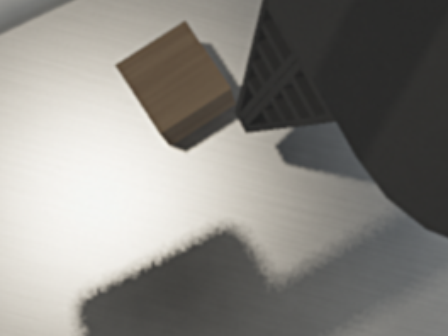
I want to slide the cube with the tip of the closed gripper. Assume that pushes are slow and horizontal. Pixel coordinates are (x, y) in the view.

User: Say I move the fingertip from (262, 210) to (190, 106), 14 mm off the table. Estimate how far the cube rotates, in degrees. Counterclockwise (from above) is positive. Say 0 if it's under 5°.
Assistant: 0
